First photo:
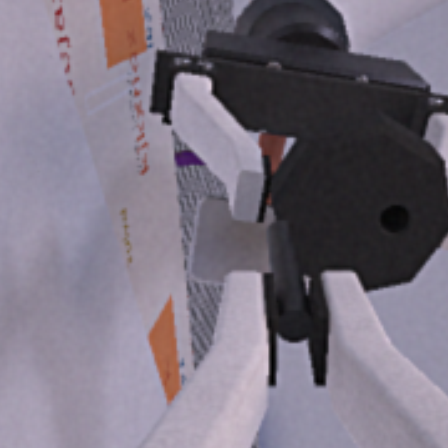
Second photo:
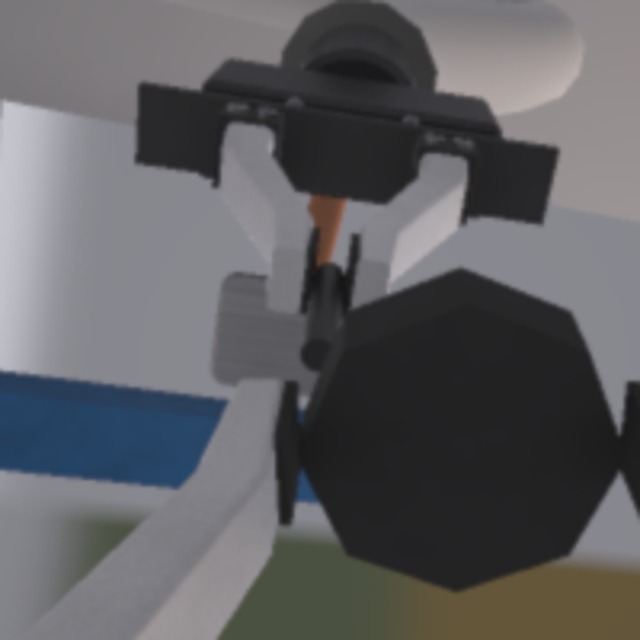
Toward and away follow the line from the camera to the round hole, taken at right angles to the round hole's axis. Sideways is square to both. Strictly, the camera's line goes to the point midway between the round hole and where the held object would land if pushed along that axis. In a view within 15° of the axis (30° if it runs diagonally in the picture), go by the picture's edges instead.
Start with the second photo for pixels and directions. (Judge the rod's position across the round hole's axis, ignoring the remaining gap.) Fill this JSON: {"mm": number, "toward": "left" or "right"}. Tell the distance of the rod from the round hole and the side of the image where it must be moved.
{"mm": 29, "toward": "right"}
